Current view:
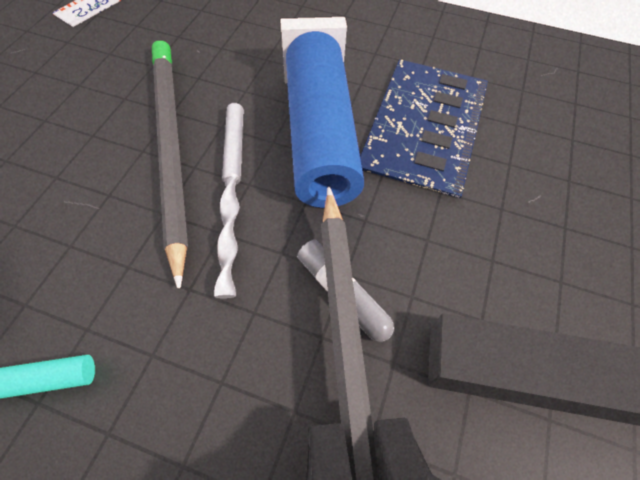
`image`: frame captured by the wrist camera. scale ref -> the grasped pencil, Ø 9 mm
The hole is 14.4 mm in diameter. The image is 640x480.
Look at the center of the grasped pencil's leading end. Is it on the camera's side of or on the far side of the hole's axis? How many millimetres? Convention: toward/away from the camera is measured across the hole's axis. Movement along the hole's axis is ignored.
0.1 mm to the far side
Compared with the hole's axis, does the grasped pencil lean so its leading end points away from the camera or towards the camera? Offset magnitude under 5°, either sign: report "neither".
neither
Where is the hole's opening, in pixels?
(329, 187)
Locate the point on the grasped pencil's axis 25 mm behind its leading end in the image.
(335, 243)
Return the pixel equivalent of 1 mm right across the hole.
2.6
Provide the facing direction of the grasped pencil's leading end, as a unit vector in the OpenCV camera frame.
[-0.08, -0.86, 0.50]
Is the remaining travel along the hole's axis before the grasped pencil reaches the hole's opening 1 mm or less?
yes
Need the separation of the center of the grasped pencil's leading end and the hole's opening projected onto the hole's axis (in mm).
0.2
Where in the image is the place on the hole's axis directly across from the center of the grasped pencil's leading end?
(329, 187)
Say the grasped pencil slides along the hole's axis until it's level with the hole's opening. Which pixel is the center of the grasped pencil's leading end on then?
(328, 187)
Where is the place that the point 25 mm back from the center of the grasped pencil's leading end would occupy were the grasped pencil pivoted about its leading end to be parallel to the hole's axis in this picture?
(335, 243)
